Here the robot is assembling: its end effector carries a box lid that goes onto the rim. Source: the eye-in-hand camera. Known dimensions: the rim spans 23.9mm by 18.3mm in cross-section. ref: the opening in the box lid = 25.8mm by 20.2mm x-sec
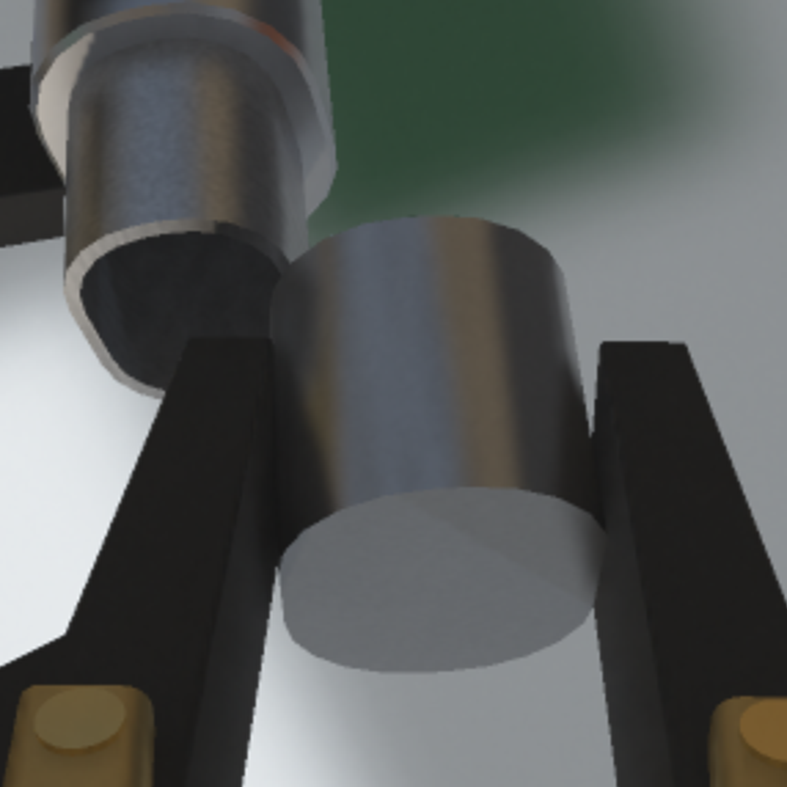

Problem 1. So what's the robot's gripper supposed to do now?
Twist the box lid 11° anticlockwise, as seen from its rear end. Move the box lid 18.1 mm to the left and 3.6 mm toward the viewer. Then guide it straight on.
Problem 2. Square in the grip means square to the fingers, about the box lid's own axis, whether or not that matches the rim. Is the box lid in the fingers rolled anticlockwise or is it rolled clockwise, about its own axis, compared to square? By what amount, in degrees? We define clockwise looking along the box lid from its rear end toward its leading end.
Clockwise, 1°
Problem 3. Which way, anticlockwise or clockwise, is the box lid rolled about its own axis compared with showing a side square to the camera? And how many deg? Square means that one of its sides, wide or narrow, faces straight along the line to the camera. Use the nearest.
Clockwise, 5°
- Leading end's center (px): [417, 333]
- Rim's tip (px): [194, 318]
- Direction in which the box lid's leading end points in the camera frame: [-0.07, -0.85, 0.51]
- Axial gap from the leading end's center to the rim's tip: 0.4 mm
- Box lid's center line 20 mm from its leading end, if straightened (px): [443, 541]
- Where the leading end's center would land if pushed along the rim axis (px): [416, 329]
